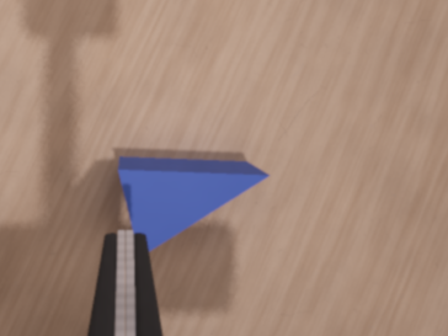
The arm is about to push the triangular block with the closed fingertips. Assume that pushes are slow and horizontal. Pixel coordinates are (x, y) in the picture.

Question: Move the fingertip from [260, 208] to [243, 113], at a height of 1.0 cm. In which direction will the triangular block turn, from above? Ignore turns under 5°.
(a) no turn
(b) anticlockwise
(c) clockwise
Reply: b
